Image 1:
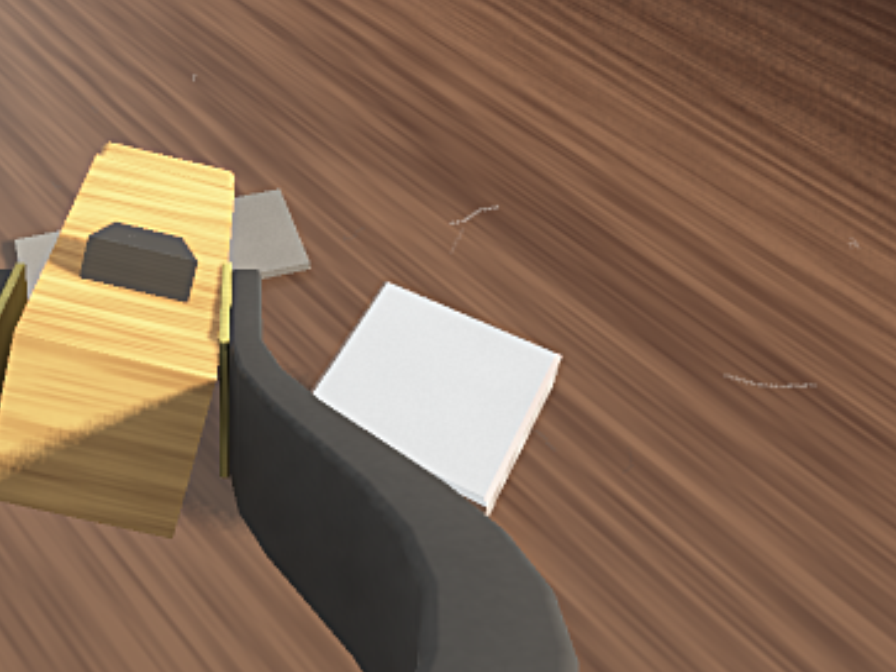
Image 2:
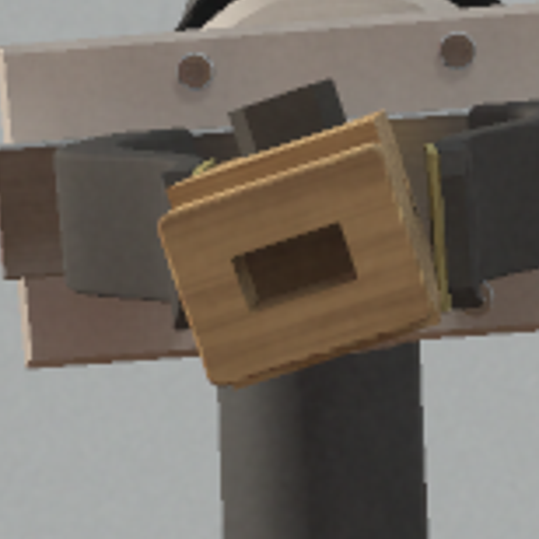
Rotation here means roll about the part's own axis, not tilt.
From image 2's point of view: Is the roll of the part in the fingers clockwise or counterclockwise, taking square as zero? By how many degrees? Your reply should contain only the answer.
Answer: counterclockwise, 14 deg

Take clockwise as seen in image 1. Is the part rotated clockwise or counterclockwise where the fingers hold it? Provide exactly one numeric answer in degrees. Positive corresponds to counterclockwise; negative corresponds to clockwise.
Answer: -14

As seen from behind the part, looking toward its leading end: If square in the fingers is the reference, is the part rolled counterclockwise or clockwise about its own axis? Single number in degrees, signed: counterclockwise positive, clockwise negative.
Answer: -14

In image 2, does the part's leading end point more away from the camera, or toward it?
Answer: toward

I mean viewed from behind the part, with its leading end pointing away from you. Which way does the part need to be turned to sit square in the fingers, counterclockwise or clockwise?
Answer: counterclockwise
